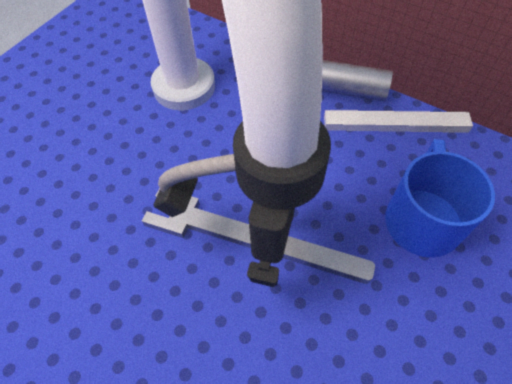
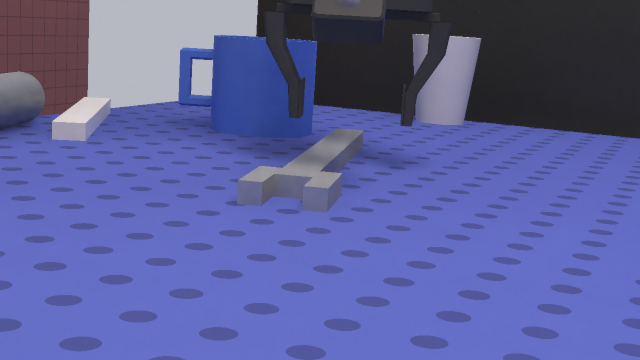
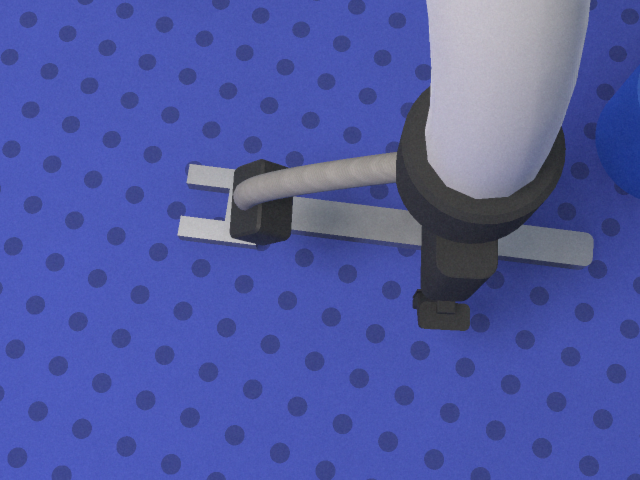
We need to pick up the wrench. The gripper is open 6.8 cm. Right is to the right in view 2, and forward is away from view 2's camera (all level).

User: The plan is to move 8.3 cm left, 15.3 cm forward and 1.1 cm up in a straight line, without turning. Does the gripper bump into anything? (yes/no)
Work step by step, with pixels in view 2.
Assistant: Path of the gripper's tip: [350, 120] to [248, 81]
Height above the table: 3.1 cm to 4.2 cm
After 13.1 cm, a finger hits the mug at [230, 85].
Answer: yes
